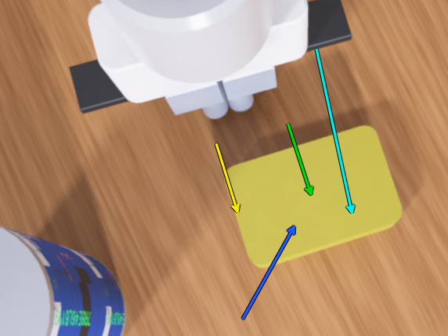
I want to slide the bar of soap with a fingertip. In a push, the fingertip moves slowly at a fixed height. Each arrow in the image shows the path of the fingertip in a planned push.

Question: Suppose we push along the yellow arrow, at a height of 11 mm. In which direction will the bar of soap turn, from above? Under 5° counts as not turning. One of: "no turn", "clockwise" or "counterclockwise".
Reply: counterclockwise
